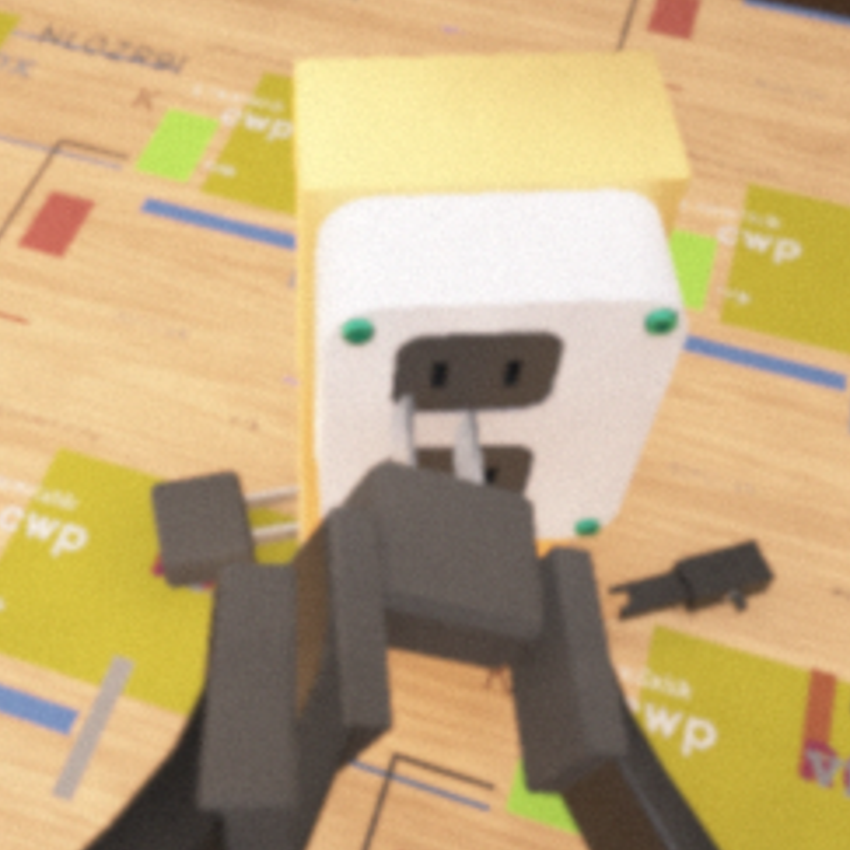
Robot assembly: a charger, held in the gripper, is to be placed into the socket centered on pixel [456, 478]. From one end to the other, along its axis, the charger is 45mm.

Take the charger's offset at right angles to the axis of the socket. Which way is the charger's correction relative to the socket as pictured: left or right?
Right
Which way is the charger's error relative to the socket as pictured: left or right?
Left
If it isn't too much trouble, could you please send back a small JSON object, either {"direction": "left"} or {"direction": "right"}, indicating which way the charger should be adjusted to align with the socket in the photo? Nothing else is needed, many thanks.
{"direction": "right"}
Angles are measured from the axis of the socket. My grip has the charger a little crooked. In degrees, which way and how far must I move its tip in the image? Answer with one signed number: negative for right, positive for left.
3°
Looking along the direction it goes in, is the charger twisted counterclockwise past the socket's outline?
No.
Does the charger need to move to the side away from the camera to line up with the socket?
Yes
